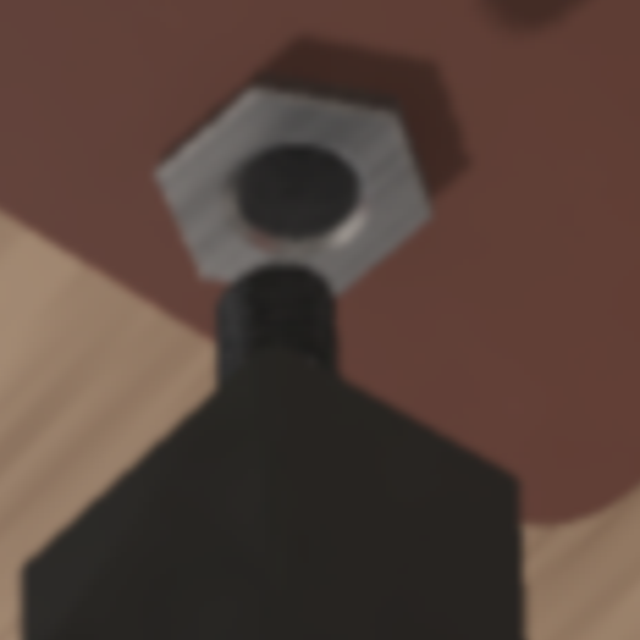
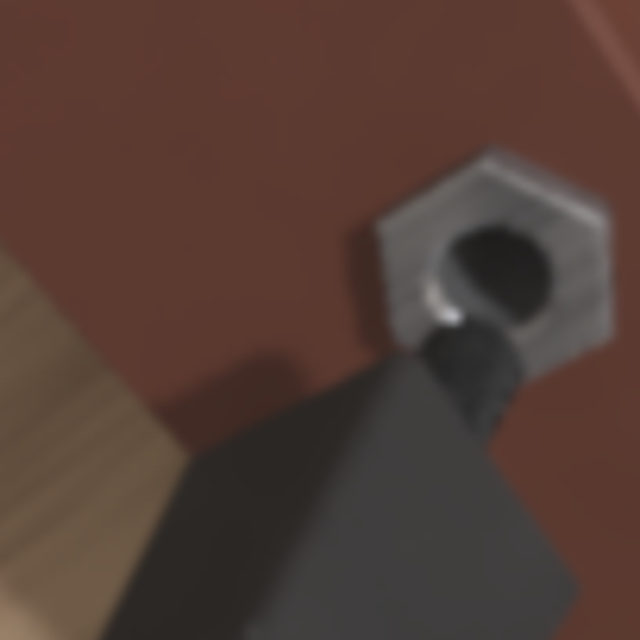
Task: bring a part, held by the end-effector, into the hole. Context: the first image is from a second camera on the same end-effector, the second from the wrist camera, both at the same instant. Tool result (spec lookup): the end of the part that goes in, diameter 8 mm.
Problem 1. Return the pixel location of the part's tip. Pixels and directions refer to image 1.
(276, 304)

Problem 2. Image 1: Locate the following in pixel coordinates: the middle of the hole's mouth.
(297, 199)

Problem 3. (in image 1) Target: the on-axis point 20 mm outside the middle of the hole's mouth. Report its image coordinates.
(268, 378)

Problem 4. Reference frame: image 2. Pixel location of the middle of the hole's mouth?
(493, 285)

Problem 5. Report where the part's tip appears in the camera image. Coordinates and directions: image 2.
(473, 359)

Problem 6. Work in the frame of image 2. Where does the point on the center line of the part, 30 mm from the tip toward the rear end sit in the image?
(333, 610)

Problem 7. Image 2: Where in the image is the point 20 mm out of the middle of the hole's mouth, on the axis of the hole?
(443, 436)

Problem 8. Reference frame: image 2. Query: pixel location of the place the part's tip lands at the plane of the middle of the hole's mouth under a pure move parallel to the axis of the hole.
(500, 277)

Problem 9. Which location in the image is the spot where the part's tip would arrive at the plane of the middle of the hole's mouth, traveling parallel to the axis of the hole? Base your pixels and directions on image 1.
(292, 208)

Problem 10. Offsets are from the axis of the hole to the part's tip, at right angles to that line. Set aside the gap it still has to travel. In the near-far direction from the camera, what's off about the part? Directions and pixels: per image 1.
It's too far from the camera.

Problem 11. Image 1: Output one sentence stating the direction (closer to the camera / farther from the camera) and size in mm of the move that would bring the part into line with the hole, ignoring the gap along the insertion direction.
Move it 0.9 mm closer to the camera.

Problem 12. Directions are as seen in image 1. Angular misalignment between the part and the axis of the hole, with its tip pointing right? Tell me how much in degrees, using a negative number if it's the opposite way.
-7

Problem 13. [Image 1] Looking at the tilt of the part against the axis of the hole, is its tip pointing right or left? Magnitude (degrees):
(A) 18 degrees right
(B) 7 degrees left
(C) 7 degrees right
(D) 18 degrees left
B
